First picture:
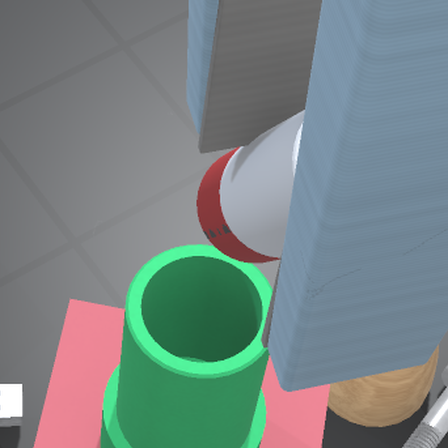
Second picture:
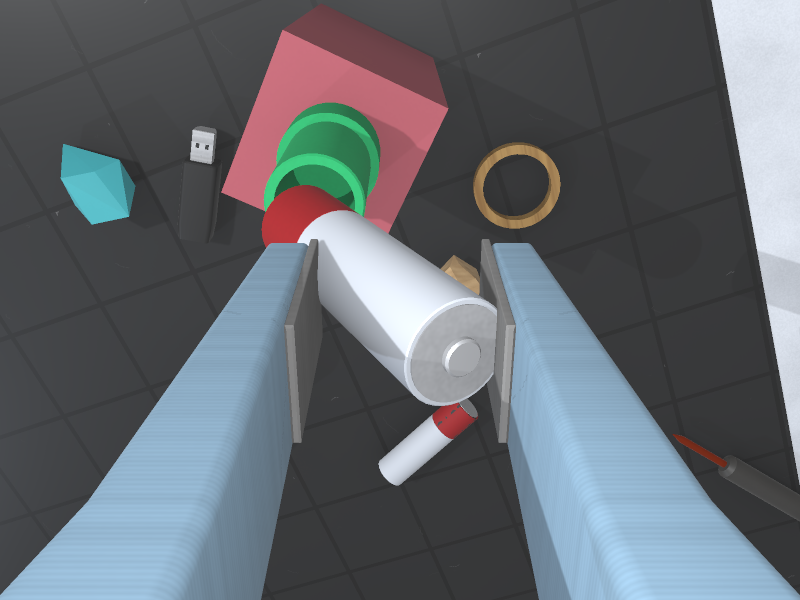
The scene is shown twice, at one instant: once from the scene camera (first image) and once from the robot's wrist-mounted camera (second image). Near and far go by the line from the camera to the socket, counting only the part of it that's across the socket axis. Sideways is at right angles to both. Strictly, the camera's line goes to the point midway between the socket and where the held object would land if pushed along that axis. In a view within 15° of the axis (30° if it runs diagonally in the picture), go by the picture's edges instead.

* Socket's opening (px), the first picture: [201, 308]
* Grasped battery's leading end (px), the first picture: [253, 205]
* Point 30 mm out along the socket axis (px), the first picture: [222, 186]
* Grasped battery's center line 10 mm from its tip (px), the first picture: [272, 198]
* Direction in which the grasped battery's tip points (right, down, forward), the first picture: [-0.13, 0.08, 0.99]
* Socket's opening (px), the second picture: [314, 204]
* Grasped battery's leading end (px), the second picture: [301, 225]
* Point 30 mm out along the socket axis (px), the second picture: [296, 258]
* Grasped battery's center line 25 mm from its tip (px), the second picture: [365, 278]
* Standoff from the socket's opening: 25 mm
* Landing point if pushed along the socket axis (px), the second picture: [316, 183]
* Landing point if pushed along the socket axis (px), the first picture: [233, 305]
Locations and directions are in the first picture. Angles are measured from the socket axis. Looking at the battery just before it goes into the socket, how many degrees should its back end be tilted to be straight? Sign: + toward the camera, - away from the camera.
-27°
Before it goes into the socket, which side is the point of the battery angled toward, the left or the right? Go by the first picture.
It's angled toward the left.
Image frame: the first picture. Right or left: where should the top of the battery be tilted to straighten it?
left
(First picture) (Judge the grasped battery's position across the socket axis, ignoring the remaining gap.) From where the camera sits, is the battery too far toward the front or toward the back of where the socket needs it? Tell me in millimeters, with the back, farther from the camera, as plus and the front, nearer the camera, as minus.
+1 mm
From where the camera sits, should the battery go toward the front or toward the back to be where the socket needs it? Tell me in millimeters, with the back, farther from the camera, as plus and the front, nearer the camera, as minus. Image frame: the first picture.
-1 mm
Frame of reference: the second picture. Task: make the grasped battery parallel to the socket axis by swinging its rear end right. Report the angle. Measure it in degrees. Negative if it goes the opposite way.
-27
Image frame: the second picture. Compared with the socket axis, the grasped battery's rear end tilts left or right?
Right
